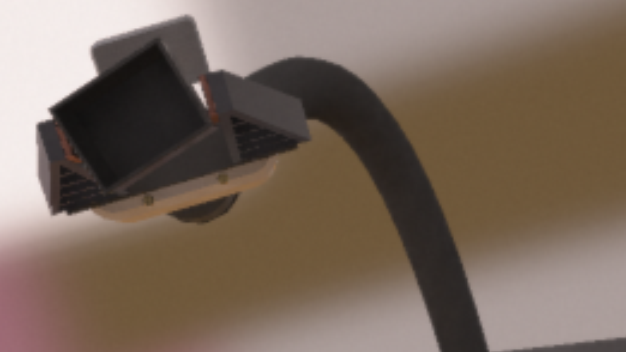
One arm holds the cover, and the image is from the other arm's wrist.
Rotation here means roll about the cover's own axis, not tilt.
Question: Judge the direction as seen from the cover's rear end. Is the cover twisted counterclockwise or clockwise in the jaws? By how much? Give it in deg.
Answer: Clockwise, 15.4 degrees
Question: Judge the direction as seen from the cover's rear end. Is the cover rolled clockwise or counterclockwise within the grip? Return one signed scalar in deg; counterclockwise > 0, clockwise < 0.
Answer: -15.4
